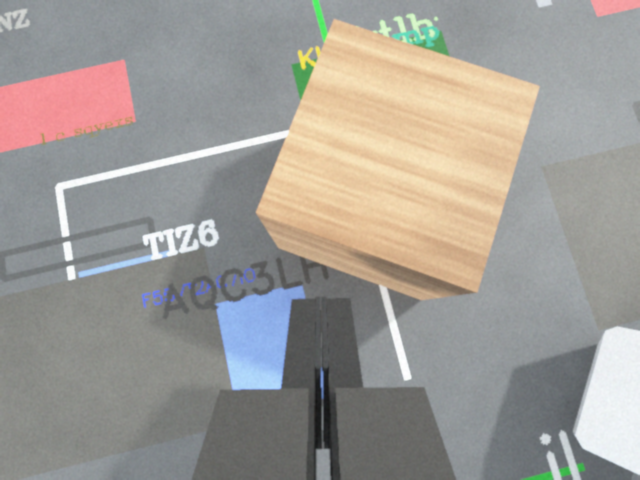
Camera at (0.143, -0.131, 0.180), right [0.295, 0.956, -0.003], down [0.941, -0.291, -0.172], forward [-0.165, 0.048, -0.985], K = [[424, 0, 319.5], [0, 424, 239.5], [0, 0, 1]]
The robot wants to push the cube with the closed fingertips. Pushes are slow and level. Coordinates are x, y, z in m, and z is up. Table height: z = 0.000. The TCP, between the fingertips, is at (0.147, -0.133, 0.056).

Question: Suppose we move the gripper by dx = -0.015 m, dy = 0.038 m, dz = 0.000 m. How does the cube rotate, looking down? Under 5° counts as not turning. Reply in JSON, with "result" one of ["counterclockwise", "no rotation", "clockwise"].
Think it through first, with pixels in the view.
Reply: The push goes from (321, 331) to (429, 245).
In the view, it goes mostly right.
The center of mass is at (384, 182). Projected to the push's height, it's at (396, 158).
The push's line passes below the center of mass.
Pushing right, below the center of mass, turns it counterclockwise.
Answer: {"result": "counterclockwise"}
